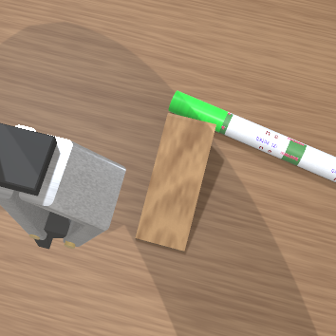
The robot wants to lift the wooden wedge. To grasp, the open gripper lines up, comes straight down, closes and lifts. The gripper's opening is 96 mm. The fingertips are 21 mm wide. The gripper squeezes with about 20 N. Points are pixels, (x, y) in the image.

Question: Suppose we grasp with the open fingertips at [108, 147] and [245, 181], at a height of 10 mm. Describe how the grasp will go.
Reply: It's held firmly, and lifts cleanly.
